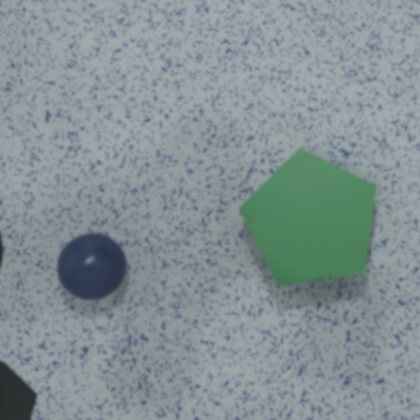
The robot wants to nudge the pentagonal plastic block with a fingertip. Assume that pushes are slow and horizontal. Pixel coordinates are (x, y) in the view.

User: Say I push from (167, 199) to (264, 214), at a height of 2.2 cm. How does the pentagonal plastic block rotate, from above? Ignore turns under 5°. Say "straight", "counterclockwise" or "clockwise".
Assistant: straight

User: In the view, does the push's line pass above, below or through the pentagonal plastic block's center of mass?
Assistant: Through it

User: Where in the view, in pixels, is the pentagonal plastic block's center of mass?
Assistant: (311, 221)

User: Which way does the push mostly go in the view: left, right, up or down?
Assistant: right
